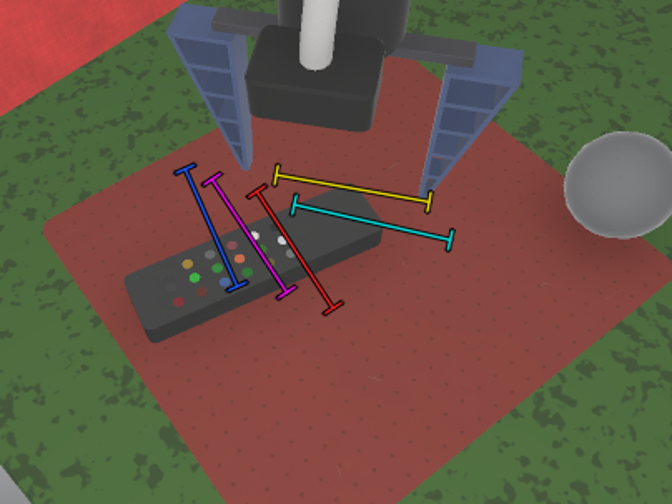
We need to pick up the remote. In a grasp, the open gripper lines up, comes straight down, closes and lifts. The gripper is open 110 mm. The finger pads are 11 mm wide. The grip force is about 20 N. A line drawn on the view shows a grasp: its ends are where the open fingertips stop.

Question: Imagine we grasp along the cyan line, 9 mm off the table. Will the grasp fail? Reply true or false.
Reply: true
